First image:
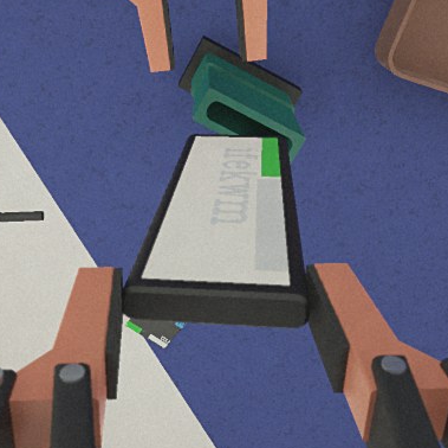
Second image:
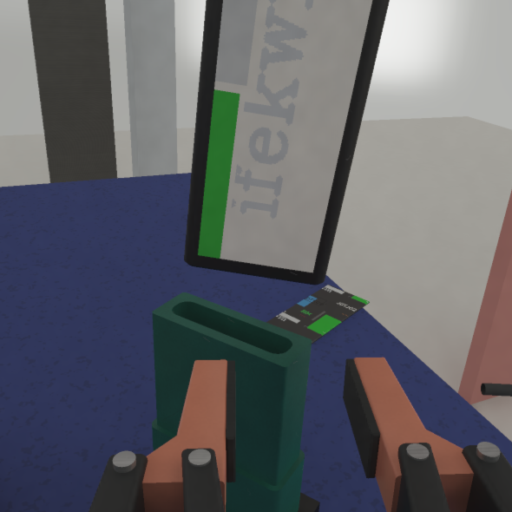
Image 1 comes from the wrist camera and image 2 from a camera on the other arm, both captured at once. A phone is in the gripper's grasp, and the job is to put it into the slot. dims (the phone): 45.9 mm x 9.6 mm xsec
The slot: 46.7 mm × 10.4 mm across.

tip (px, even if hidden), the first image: x=236, y=144
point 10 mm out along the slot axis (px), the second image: x=230, y=300

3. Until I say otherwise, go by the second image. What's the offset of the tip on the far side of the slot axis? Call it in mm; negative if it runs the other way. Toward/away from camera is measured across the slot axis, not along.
0

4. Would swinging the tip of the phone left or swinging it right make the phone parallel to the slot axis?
right

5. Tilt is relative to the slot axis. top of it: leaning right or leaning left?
right
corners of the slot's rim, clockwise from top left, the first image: x=213, y=98, x=295, y=141, x=284, y=158, x=202, y=116

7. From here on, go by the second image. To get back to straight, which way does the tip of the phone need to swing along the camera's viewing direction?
Toward the camera

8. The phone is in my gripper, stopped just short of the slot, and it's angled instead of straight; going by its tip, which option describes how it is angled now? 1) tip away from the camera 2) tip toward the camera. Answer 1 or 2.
1
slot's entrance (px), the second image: x=229, y=325

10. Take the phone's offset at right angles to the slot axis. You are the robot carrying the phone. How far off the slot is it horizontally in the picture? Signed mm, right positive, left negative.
+7 mm

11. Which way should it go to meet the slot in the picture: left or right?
Left
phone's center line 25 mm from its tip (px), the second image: x=265, y=199
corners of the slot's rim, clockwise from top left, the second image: x=167, y=311, x=185, y=299, x=296, y=341, x=281, y=357

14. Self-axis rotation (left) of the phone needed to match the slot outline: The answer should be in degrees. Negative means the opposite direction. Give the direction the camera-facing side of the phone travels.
29

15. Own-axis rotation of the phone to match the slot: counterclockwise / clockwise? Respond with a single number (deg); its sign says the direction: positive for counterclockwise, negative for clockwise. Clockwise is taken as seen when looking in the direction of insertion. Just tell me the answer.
-29
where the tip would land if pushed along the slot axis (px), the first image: x=234, y=129
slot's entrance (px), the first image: x=249, y=128
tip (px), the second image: x=254, y=270
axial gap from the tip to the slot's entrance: 22 mm
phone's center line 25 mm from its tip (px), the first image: x=234, y=161
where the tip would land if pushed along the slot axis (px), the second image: x=251, y=326

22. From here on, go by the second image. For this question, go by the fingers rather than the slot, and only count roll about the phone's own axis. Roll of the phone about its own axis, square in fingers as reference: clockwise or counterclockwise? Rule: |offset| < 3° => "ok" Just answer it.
ok
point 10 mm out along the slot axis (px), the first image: x=251, y=135

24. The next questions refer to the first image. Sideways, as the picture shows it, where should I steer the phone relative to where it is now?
Further right

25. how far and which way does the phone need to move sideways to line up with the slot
7 mm right
